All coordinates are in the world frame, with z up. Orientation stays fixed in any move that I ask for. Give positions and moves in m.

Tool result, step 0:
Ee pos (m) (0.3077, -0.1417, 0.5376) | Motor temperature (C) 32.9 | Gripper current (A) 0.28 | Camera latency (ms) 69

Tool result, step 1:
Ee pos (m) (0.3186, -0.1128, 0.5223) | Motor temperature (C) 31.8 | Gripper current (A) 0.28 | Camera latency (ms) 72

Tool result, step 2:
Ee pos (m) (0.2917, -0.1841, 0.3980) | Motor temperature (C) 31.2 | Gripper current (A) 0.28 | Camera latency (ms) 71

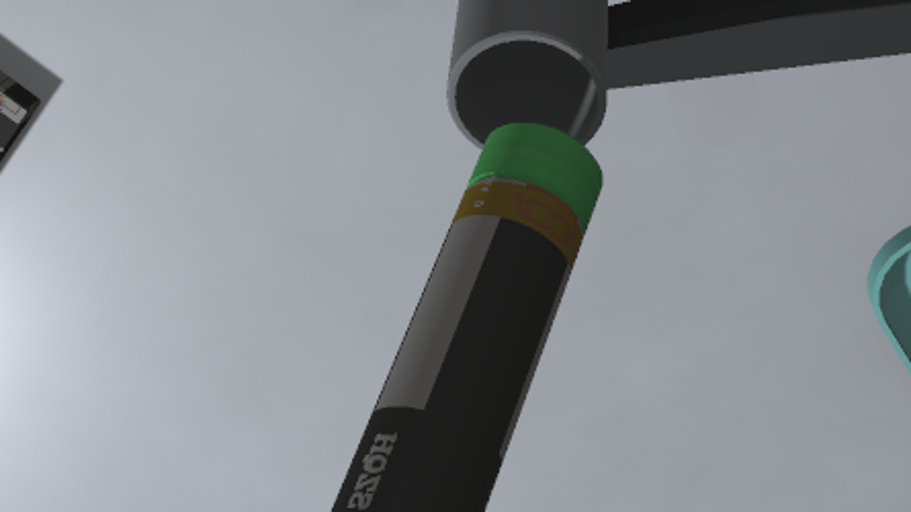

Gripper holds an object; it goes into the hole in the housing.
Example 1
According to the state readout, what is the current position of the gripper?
(0.2917, -0.1841, 0.3980)
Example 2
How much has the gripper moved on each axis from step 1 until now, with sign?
(-0.0269, -0.0713, -0.1243)
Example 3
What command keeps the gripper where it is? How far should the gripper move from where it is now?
(0.0000, 0.0000, 0.0000)
